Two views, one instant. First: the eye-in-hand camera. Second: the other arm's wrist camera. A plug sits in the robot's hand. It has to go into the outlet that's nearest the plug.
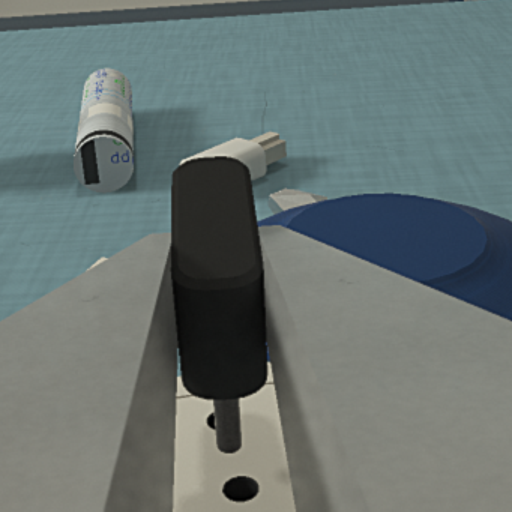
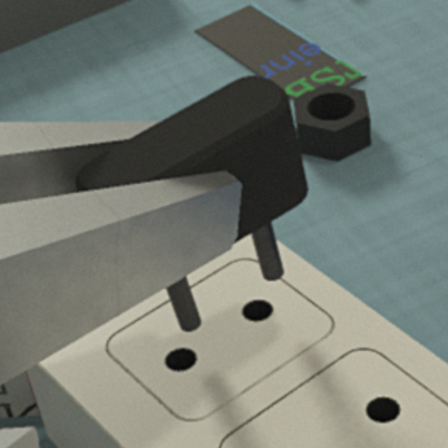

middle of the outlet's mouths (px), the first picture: [231, 452]
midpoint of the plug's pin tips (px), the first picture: [226, 406]
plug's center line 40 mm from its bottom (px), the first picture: [213, 221]
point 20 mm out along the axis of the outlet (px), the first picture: [223, 358]
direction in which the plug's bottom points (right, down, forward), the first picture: [0.06, 0.88, 0.47]
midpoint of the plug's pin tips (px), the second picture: [232, 299]
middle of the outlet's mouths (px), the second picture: [219, 334]
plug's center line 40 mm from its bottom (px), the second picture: [184, 143]
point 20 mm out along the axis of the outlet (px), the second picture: [207, 258]
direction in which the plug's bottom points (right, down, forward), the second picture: [0.17, 0.65, 0.74]
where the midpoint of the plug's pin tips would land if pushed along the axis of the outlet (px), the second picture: [236, 325]
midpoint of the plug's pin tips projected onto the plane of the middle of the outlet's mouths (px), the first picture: [229, 438]

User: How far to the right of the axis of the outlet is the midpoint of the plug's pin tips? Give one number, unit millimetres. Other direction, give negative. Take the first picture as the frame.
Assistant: 0

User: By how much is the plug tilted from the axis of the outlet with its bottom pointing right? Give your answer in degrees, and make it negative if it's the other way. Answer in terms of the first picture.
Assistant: -0.8

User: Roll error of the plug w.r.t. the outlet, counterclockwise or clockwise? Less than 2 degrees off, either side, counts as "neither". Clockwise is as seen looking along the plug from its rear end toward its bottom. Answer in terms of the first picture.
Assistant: clockwise

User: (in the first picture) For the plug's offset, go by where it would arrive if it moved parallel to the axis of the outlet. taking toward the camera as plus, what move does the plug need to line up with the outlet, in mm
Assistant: +4 mm

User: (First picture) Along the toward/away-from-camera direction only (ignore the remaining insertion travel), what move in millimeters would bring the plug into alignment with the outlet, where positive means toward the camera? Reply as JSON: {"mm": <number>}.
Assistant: {"mm": 4}

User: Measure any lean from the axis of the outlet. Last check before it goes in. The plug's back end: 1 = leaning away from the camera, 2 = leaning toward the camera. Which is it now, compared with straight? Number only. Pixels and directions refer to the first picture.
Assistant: 2

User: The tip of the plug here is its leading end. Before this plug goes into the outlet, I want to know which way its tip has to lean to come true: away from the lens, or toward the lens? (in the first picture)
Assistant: Toward the lens
